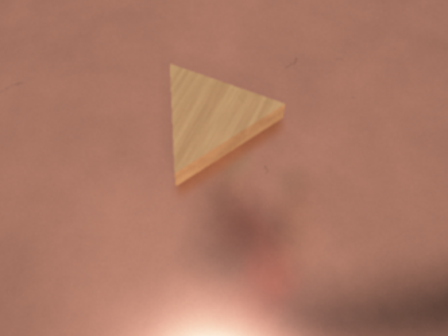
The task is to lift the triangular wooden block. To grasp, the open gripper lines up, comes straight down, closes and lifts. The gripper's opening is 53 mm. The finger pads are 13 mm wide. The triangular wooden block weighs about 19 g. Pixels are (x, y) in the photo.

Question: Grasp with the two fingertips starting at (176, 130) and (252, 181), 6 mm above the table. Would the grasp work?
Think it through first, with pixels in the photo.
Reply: Way in: a finger hits the triangular wooden block at (172, 124).
Answer: No.
